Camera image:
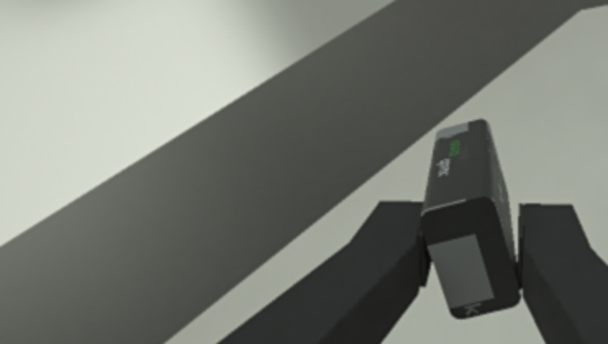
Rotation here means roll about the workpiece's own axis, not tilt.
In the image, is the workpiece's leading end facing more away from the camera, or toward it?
away
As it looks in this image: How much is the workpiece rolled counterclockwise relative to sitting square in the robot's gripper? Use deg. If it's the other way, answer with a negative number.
15
